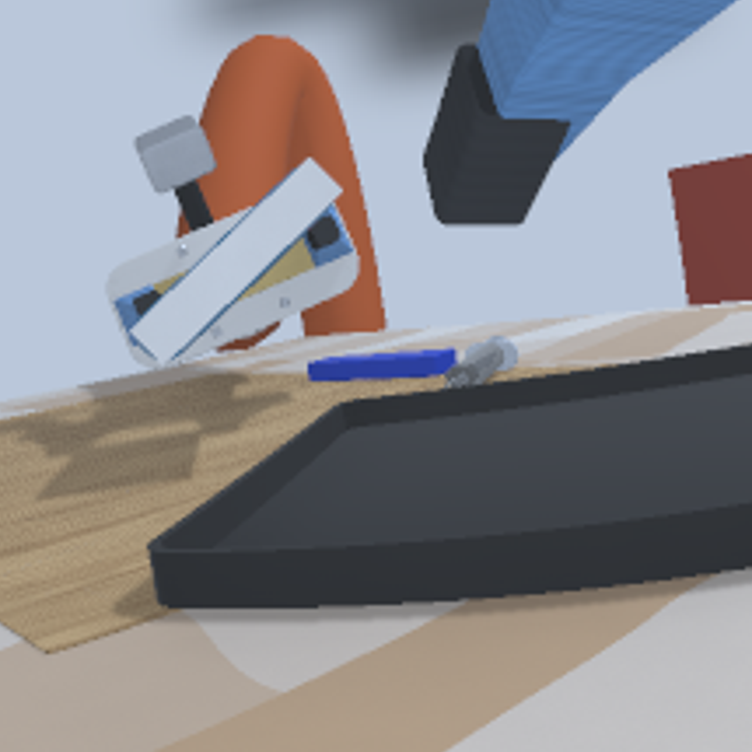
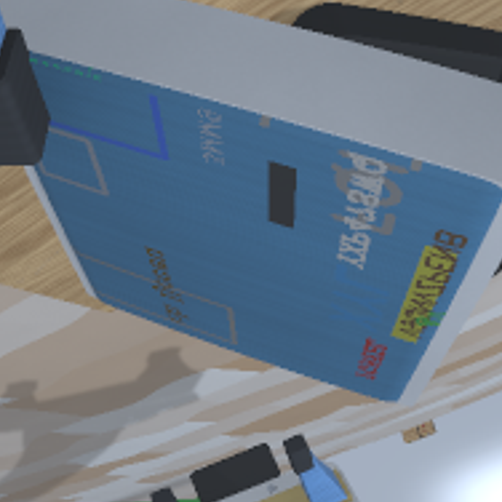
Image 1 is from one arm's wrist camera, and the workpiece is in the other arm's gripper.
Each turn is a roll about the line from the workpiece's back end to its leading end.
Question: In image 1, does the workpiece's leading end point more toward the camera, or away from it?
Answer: Toward
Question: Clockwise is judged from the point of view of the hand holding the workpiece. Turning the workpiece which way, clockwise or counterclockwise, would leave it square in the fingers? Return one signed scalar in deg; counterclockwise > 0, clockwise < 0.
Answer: 21
